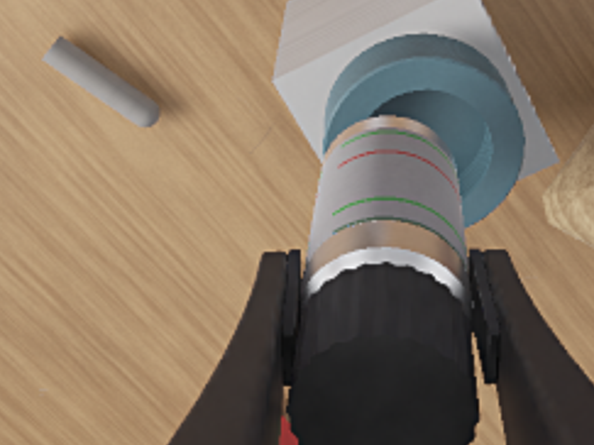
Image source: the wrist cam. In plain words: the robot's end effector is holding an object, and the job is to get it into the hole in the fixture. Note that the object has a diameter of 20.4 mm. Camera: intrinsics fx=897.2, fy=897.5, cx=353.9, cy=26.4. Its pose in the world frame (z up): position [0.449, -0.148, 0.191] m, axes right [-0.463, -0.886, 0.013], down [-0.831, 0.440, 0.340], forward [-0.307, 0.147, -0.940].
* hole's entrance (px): (424, 152)
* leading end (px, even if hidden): (389, 171)
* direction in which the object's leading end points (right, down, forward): [0.05, -0.34, 0.94]
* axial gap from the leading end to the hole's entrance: 13.9 mm
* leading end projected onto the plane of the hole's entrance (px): (385, 130)
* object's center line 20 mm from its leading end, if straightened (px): (396, 246)
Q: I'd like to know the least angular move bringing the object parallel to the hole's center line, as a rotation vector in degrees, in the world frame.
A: [3, -2, 0]
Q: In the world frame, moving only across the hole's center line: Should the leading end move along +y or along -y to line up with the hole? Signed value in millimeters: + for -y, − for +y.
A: 4.0
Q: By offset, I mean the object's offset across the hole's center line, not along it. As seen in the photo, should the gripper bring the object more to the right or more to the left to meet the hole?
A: It should bring it more to the right.
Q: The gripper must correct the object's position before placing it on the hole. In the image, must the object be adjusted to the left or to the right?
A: To the right
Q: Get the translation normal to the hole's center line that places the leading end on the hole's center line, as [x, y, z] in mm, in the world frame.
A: [-6.7, -4.0, 0.0]
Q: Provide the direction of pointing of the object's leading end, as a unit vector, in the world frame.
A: [-0.03, -0.05, -1.00]
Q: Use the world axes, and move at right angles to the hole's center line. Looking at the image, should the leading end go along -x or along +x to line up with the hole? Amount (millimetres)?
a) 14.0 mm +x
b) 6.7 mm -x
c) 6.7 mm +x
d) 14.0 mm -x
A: b
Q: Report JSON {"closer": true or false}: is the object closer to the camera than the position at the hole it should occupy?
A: {"closer": true}
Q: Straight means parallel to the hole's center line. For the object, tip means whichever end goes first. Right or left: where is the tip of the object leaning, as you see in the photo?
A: right
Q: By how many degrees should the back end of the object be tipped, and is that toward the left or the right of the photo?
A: 4°, toward the right.
